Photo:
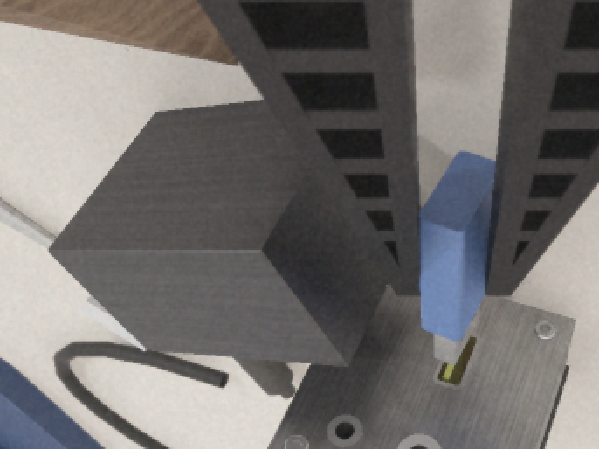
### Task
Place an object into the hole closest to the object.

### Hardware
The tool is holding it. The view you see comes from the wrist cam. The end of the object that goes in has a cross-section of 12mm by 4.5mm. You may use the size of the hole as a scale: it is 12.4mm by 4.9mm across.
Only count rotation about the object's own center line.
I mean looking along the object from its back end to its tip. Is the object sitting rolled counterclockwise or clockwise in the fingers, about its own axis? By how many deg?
25° clockwise

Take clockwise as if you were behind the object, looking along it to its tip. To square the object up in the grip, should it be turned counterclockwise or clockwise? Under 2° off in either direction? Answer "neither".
Counterclockwise

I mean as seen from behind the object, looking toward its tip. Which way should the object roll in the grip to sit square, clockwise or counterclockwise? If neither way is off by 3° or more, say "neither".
Counterclockwise

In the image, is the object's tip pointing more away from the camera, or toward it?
Away
